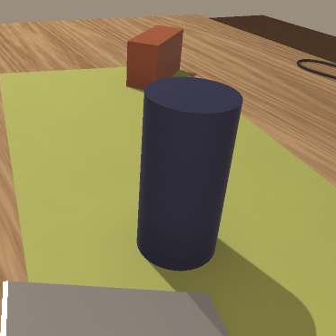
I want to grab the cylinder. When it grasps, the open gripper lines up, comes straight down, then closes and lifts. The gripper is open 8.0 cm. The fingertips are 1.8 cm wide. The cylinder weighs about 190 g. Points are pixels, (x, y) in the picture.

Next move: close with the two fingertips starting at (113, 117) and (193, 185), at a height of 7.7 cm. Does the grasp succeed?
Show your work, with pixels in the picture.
Way in: clear.
The fingers overlap it by 2.6 cm from their tips.
They meet a corner or a slope.
That's too steep for friction to hold.
Answer: No
